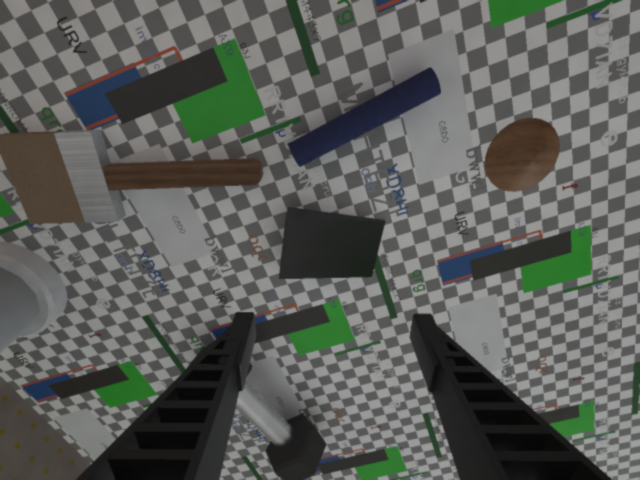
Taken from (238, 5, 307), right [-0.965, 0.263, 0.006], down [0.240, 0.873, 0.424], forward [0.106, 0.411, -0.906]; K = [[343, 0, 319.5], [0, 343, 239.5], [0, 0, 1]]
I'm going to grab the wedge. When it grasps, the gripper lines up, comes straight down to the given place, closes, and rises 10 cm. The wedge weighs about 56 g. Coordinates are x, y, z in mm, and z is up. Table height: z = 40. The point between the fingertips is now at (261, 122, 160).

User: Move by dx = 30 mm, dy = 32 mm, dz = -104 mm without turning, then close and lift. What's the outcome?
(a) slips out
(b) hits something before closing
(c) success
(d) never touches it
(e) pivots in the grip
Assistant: a

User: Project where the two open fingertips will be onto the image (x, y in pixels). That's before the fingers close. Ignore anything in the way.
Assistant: (254, 282) and (351, 283)

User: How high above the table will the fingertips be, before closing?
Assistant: 16 mm

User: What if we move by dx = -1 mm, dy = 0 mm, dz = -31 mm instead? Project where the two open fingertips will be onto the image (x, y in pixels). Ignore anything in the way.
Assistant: (265, 291) and (400, 292)

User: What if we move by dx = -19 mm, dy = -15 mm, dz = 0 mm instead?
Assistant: (281, 294) and (443, 296)

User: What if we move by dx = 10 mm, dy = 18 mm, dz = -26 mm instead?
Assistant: (256, 323) and (388, 324)

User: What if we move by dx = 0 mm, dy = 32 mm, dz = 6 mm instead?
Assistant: (273, 376) and (422, 377)
